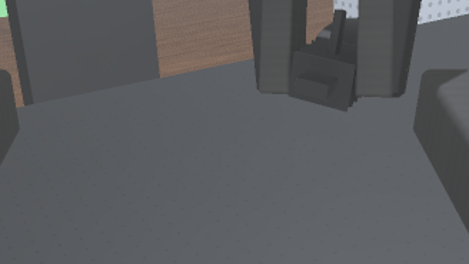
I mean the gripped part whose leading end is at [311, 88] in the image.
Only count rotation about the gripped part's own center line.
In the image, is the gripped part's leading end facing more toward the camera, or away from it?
toward
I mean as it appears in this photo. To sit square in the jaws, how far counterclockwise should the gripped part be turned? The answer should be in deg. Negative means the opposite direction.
+13
